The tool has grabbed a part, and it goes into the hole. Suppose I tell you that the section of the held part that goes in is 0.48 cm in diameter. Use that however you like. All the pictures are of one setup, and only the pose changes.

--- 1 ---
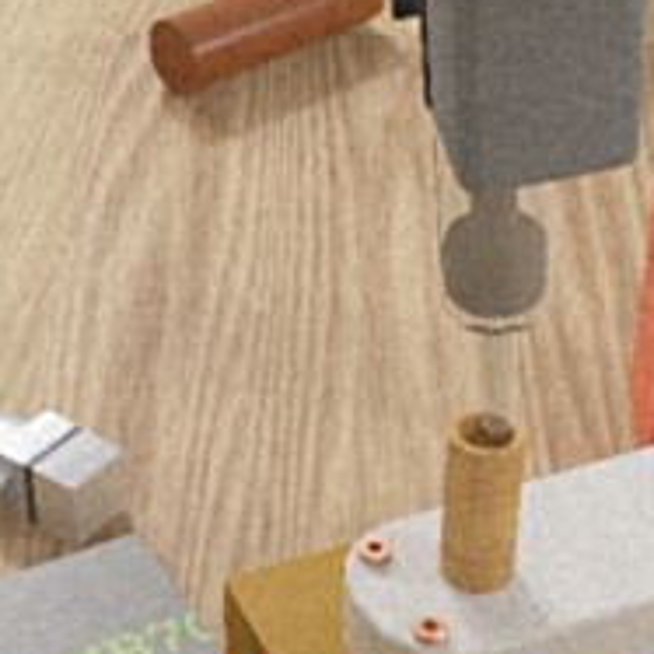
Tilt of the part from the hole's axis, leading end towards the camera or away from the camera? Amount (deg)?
away, 11°

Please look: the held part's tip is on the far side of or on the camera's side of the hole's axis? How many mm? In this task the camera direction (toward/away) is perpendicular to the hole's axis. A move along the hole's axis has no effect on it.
camera's side, 0.8 mm
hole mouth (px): x=487, y=431
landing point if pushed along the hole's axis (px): x=497, y=436
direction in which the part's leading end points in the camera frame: [0.08, 0.67, 0.74]

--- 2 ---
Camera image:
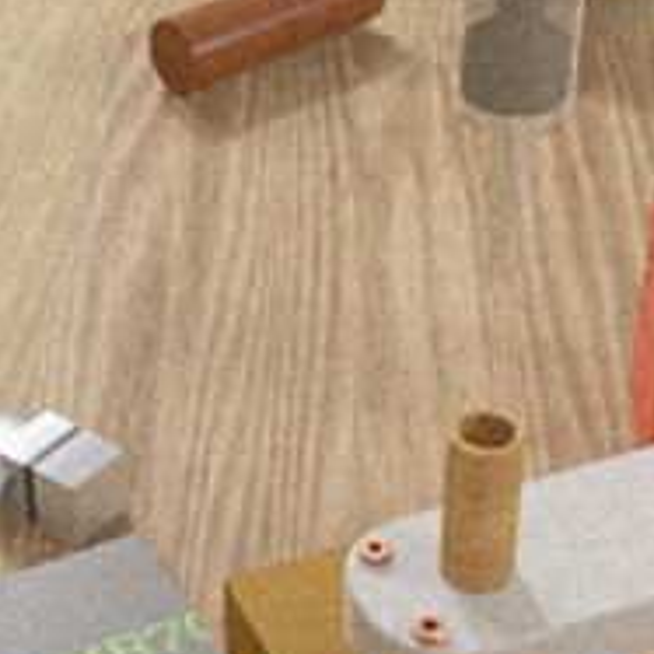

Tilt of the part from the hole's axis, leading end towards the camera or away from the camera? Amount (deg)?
0°

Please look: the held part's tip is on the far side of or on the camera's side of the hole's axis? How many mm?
0.0 mm
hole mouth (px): x=487, y=431
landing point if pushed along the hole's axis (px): x=487, y=431
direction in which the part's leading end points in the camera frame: [-0.01, 0.79, 0.61]

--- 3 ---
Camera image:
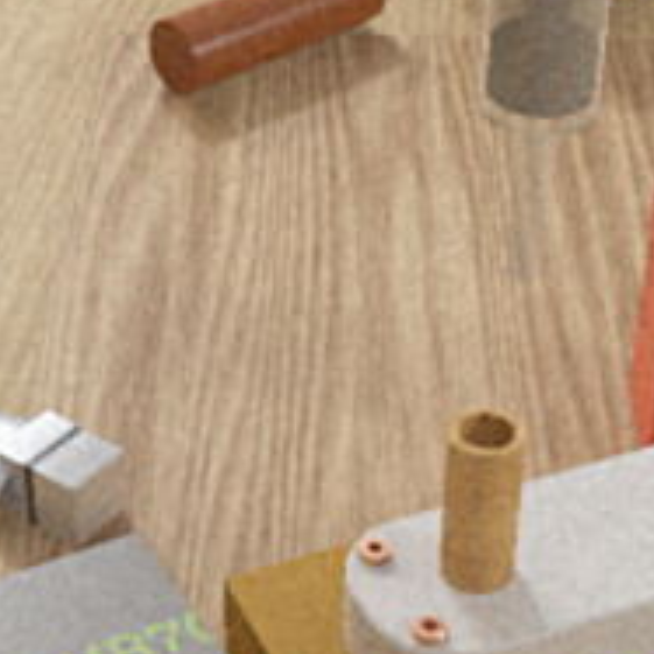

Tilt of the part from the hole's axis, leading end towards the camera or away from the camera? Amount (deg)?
away, 1°

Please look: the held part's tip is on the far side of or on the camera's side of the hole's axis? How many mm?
far side, 1.0 mm
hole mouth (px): x=487, y=431
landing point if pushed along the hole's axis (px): x=508, y=427
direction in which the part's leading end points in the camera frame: [-0.01, 0.78, 0.62]

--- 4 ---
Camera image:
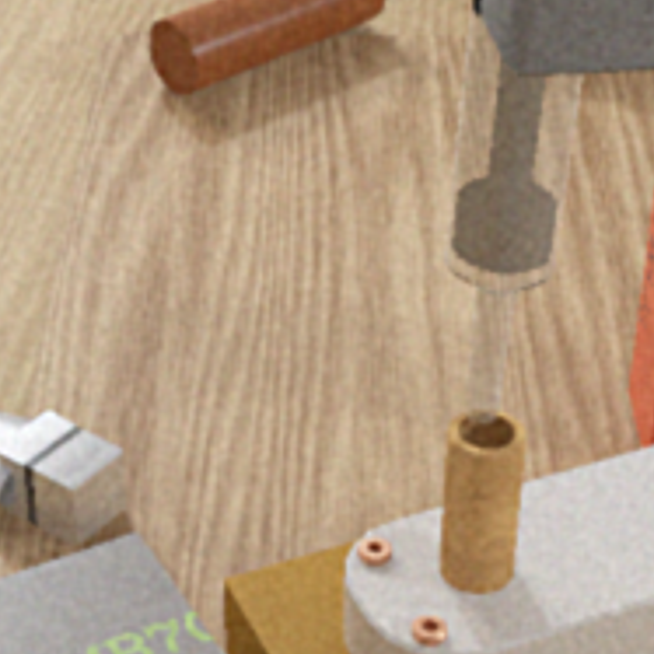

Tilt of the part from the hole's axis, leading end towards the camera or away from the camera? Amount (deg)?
towards, 2°

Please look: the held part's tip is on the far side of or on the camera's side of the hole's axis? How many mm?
far side, 2.1 mm
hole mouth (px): x=487, y=431
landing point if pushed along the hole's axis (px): x=480, y=419
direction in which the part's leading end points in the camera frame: [-0.05, 0.81, 0.59]

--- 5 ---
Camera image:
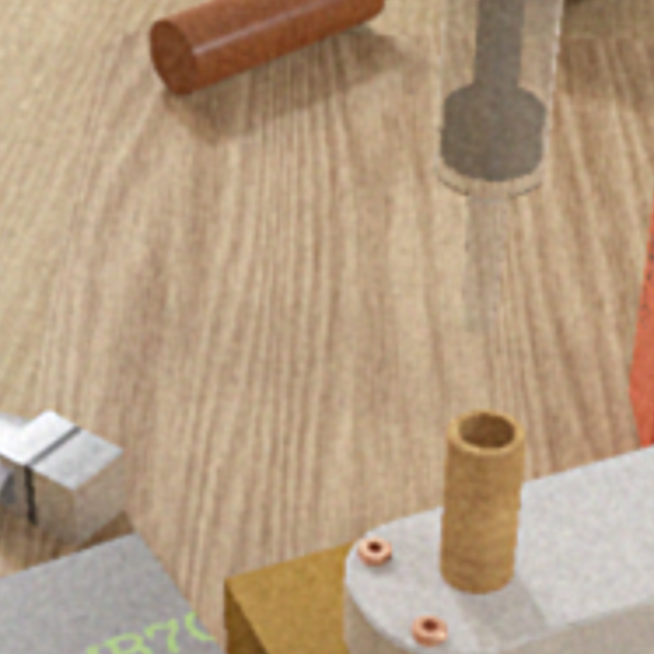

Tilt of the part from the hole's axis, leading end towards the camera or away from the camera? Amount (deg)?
0°

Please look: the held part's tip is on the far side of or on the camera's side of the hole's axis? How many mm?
far side, 6.5 mm
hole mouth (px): x=487, y=431
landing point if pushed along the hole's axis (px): x=473, y=396
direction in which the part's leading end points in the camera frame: [-0.01, 0.79, 0.61]

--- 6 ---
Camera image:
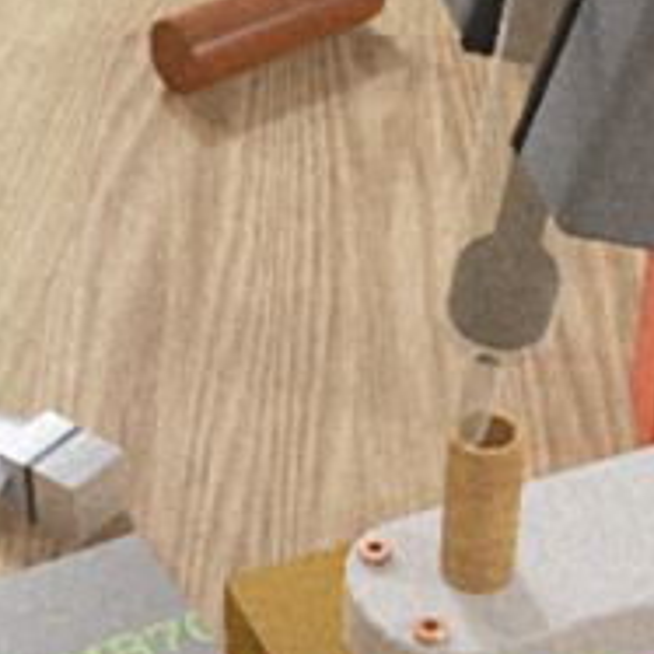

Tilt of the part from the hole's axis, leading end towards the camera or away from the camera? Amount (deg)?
away, 16°

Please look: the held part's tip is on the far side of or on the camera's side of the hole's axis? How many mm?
camera's side, 4.4 mm
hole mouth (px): x=487, y=431
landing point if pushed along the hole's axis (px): x=465, y=453
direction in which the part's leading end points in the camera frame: [-0.08, 0.58, 0.81]

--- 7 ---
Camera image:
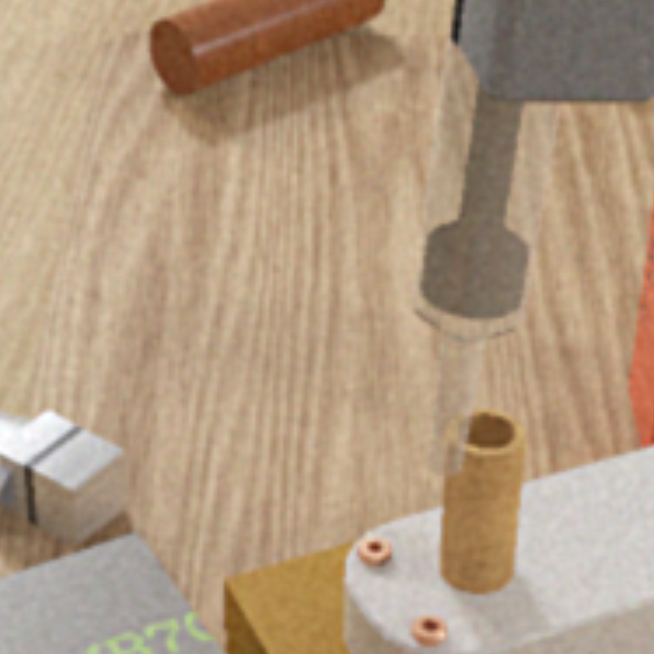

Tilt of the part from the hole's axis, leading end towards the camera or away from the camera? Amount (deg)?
towards, 5°

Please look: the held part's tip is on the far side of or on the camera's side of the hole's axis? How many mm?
camera's side, 7.6 mm
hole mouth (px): x=487, y=431
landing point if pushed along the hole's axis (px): x=444, y=468
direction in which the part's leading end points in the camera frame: [-0.09, 0.84, 0.54]

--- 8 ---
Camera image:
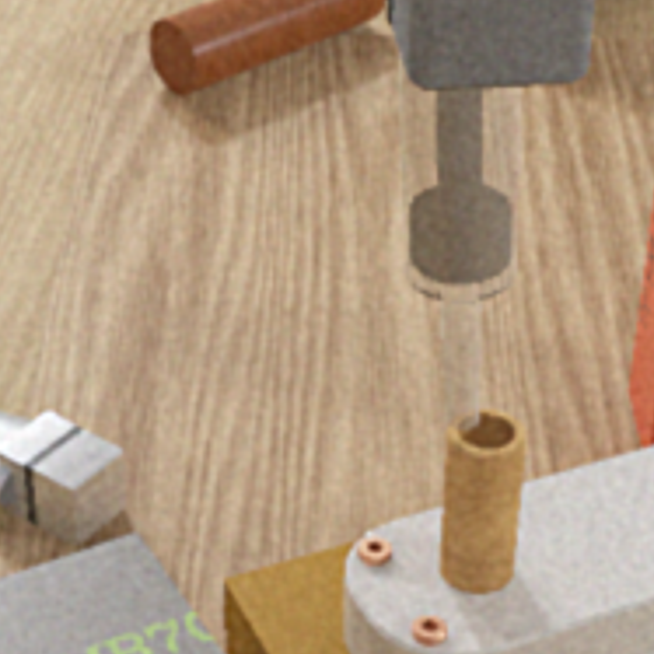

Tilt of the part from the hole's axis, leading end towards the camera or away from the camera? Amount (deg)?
away, 1°

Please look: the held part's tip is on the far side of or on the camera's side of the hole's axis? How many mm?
camera's side, 2.1 mm
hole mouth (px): x=487, y=431
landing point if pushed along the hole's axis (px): x=460, y=440
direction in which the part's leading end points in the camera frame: [0.05, 0.79, 0.62]
